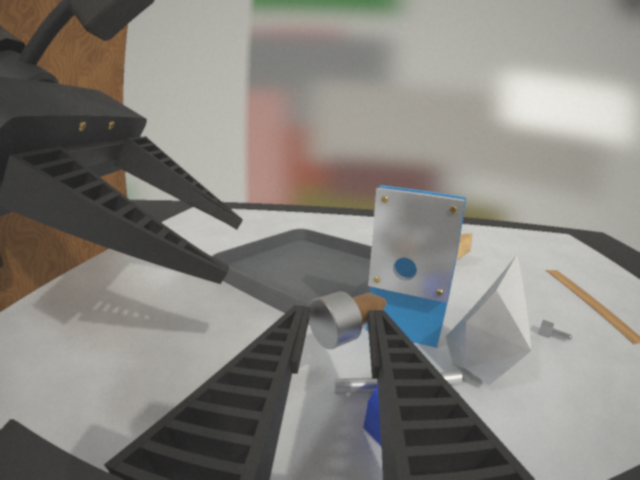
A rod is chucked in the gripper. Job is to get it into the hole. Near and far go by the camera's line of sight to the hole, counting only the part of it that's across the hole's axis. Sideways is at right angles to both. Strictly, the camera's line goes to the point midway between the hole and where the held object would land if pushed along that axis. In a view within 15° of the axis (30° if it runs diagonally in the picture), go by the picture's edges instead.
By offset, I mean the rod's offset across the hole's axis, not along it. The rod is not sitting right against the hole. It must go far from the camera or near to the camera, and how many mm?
Near to the camera, by 5.6 mm.
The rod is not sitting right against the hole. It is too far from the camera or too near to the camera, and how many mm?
Too far from the camera, by 5.6 mm.
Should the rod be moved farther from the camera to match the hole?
No
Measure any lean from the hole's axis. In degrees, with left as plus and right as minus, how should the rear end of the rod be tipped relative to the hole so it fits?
-27°
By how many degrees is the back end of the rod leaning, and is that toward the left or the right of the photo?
27°, toward the left.
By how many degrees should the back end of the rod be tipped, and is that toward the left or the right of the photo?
27°, toward the right.
